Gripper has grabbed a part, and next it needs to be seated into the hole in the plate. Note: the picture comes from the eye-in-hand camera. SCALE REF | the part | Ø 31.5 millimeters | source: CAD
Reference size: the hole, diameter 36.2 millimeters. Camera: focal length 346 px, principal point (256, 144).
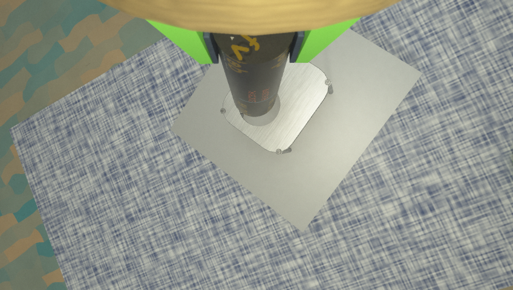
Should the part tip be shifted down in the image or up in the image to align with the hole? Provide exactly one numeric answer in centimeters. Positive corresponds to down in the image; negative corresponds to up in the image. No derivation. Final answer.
0.30
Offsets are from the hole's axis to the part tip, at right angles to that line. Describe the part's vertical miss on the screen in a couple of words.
Too far up
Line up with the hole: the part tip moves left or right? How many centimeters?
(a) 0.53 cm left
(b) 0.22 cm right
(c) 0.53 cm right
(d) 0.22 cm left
a
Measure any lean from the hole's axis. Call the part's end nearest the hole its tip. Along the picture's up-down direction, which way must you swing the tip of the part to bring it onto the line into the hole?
Upward
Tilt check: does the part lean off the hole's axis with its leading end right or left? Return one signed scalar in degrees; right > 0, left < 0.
-15
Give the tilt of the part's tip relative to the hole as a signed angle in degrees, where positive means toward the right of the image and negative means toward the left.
-15°
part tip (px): (254, 95)
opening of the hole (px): (259, 104)
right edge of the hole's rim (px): (280, 104)
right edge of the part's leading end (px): (275, 96)
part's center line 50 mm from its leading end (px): (254, 77)
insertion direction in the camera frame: [0.25, -0.01, 0.97]
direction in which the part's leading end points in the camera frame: [0.00, 0.07, 1.00]
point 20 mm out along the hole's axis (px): (252, 102)
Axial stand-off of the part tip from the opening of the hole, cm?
Can't tell exactly at this size: probably 3.10 to 6.10 cm. A closer look would help.
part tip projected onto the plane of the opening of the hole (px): (265, 100)
